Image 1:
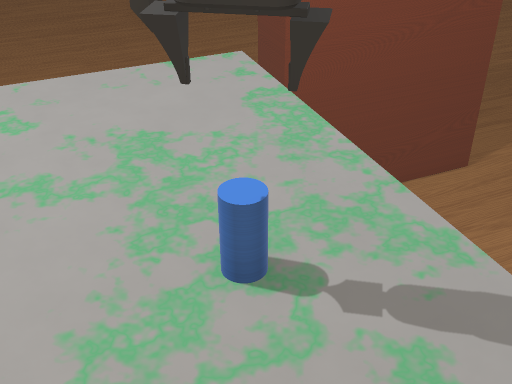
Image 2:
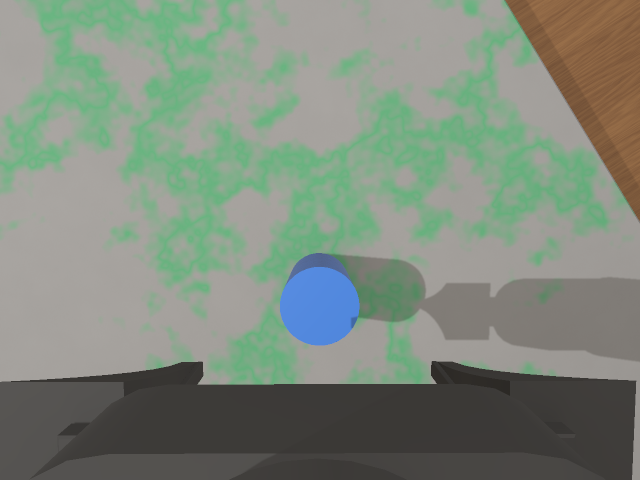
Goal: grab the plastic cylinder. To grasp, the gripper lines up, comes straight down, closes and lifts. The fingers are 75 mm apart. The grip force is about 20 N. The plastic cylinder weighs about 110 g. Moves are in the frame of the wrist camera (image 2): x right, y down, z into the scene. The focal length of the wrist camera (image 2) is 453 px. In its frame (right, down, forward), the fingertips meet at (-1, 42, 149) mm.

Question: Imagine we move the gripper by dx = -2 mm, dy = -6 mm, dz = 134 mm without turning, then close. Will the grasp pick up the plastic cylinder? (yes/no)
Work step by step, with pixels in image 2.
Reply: Open fingertips: (255, 297) and (375, 297)
Their height above the table: 41 mm
Way in: clear.
The fingers overlap it by 42 mm from their tips.
Width at the pads: 41 mm
Once gripped, the pads press on it about 5° from head-on.
Weight: about 110 g
Center of mass: (319, 292), 3 mm horizontally from the middle of where it's gripped
The pads can hold that.
Answer: yes

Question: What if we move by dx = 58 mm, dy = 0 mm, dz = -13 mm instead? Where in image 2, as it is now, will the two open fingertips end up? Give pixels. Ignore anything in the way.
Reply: (383, 380) and (632, 380)

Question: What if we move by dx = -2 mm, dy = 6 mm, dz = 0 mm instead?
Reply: (196, 388) and (423, 387)

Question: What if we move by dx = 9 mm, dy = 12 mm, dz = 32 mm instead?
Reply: (247, 376) and (434, 375)

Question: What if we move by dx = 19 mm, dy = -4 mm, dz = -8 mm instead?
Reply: (258, 362) and (497, 362)
